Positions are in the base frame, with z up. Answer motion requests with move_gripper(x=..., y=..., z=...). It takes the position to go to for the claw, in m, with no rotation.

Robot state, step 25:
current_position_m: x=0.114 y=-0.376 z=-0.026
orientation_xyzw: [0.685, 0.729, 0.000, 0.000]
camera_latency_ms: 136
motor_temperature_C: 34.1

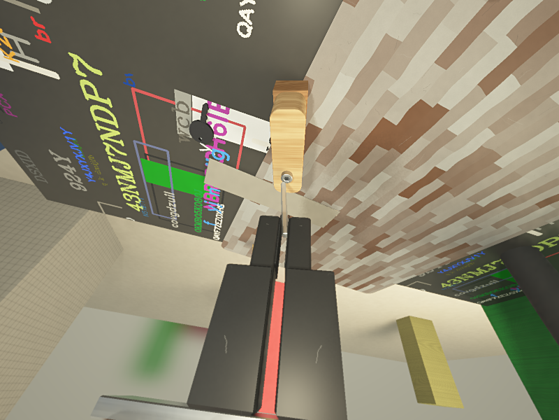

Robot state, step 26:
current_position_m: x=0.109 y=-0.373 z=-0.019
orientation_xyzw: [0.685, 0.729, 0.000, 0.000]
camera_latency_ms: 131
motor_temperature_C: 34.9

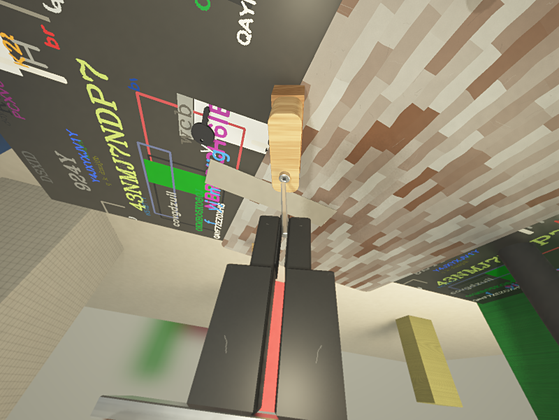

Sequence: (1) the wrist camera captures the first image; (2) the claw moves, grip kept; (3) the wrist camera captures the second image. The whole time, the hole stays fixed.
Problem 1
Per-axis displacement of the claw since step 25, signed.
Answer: x=-0.005 y=0.003 z=0.007
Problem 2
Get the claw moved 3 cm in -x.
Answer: move_gripper(x=0.079, y=-0.373, z=-0.019)
